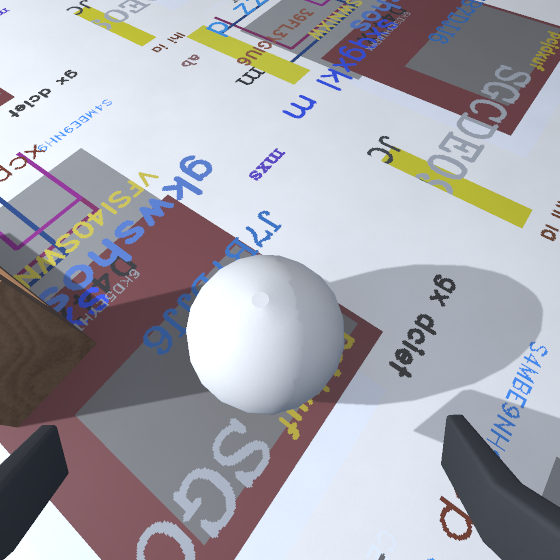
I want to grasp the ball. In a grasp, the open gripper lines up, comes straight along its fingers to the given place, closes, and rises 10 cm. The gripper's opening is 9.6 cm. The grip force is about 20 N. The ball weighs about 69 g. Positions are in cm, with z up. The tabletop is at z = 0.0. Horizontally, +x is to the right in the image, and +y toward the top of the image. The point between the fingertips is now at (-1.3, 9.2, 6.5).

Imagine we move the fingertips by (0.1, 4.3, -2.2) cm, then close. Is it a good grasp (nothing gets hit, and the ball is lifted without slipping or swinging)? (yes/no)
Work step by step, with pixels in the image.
Open fingertips: (131, 323) and (397, 315)
Their height above the table: 4.3 cm
Way in: clear.
The fingers overlap it by 2.1 cm from their tips.
Width at the pads: 5.6 cm
Once gripped, the pads press on it about 15° from head-on.
Weight: about 69 g
Center of mass: (266, 332)
The pads can hold that.
Answer: yes
